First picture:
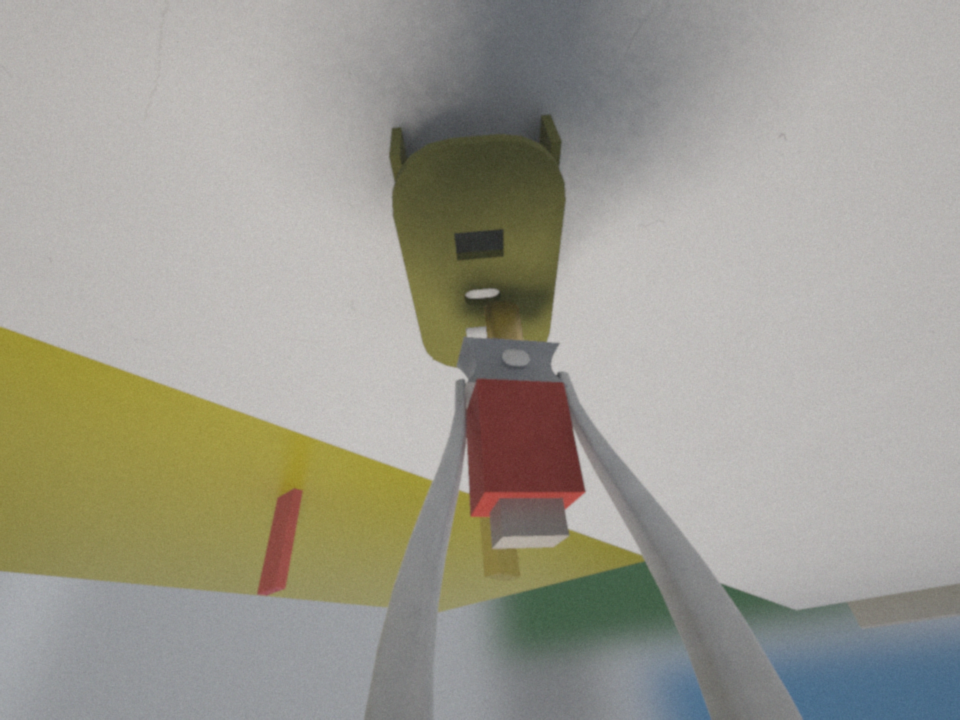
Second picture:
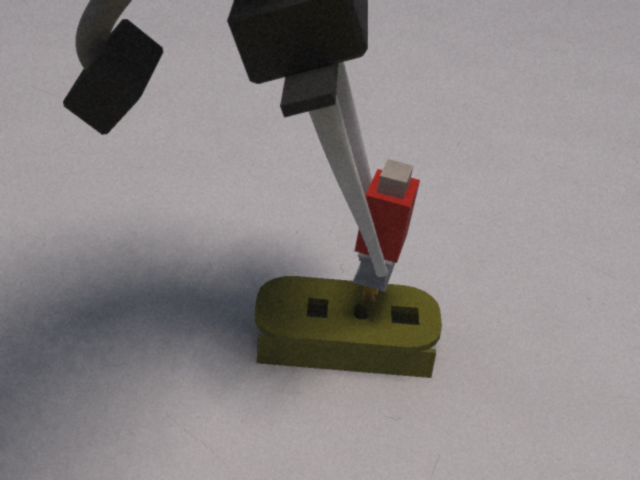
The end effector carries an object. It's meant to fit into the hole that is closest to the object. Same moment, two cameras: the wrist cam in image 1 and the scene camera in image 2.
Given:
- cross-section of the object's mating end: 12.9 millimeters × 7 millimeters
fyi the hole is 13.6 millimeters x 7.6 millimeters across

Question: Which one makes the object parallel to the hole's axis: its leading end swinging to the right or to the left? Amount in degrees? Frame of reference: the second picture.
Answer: 3.8° right
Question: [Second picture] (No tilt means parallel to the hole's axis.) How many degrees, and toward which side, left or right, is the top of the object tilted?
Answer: 3.8 degrees, right
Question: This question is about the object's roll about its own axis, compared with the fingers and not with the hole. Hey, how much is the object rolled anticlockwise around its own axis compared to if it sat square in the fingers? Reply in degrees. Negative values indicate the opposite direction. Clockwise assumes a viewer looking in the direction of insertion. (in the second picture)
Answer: -13.0
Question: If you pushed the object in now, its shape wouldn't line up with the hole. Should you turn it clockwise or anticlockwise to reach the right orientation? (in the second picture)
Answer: Turn it anticlockwise.
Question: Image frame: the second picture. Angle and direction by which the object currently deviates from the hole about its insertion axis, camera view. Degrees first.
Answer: 13.0° clockwise
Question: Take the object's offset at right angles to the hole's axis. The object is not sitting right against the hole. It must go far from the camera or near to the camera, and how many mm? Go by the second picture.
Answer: Near to the camera, by 7 mm.
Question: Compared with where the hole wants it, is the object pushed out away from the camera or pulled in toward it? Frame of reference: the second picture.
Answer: Pushed out
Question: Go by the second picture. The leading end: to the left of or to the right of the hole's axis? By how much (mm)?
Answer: 3 mm right
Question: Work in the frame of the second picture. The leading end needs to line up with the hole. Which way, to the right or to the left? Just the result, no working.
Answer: Left
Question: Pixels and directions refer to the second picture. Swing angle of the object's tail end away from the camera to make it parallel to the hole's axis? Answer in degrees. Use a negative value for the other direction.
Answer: +0.8
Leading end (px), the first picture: (501, 307)
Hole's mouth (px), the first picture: (482, 297)
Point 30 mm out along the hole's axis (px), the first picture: (490, 361)
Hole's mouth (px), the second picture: (361, 311)
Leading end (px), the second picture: (368, 300)
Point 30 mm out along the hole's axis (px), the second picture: (367, 265)
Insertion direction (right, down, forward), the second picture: [-0.07, 0.82, 0.56]
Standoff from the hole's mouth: 3 mm
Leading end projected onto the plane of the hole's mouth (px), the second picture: (368, 304)
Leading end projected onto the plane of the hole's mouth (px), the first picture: (500, 302)
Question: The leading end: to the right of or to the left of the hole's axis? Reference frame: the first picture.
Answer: Right
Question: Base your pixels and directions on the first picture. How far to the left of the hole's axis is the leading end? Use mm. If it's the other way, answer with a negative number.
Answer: -6
